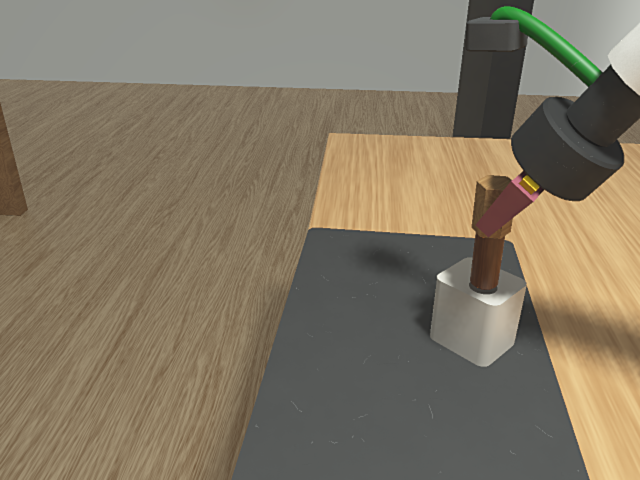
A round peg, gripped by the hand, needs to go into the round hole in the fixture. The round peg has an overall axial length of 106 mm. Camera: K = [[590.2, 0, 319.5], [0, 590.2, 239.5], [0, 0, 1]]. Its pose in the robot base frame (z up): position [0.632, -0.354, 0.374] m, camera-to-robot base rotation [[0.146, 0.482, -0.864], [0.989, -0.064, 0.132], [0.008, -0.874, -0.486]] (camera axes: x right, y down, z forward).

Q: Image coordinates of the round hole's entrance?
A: (483, 286)
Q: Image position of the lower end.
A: (483, 283)
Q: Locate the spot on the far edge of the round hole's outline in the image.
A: (484, 279)
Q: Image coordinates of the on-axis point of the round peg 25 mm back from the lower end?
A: (486, 260)
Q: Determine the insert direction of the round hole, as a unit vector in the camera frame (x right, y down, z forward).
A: [-0.01, 0.87, 0.49]
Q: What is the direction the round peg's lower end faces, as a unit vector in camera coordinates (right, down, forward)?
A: [0.03, 0.86, 0.51]
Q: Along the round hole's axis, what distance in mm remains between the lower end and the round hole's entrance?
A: 4 mm
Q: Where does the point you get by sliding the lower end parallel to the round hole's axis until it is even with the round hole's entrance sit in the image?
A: (483, 286)
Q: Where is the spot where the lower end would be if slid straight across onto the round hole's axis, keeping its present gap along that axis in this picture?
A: (483, 283)
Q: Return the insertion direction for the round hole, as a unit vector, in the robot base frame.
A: [0.00, 0.00, -1.00]
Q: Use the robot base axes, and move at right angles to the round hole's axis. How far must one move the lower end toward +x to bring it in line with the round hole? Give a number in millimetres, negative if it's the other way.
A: 0
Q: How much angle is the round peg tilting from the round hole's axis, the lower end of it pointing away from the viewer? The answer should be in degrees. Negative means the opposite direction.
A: 2.1
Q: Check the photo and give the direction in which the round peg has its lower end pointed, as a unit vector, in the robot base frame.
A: [-0.02, 0.04, -1.00]
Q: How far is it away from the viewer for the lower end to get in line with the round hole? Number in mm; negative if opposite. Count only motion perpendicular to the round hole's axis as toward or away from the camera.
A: 0
